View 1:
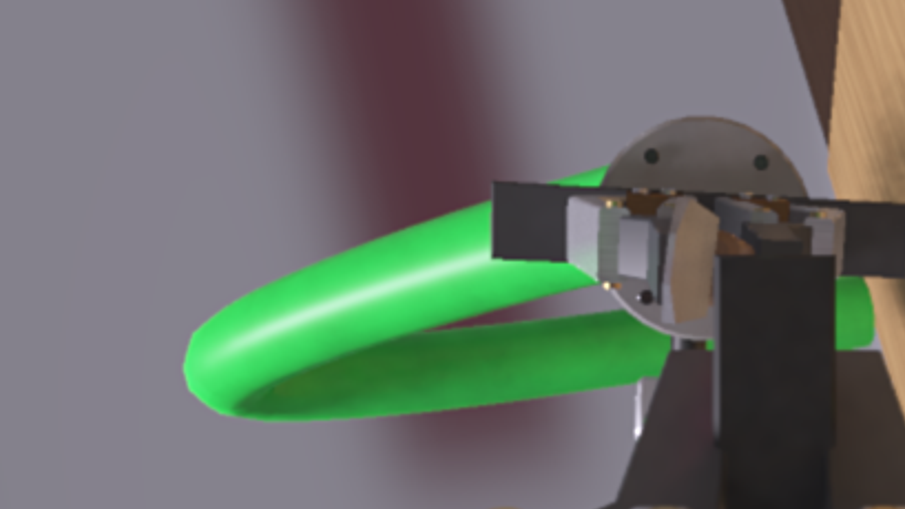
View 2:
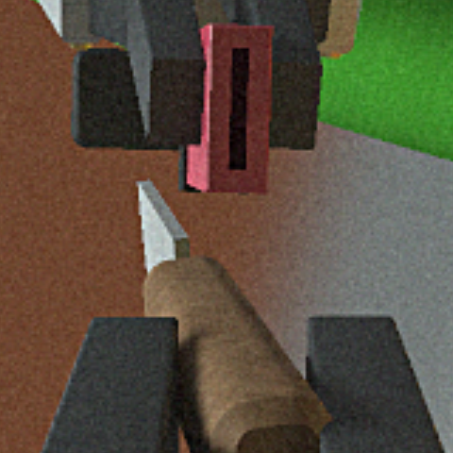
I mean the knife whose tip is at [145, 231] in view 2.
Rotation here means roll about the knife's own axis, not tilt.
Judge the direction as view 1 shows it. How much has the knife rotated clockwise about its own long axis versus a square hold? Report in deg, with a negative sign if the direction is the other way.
5.0

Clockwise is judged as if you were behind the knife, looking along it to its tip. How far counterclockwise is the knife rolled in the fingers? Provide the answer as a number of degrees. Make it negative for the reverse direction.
5.0

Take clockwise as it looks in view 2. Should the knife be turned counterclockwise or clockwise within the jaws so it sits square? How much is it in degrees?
clockwise, 5.0°

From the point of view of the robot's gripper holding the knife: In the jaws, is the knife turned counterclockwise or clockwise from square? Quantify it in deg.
counterclockwise, 5.0°
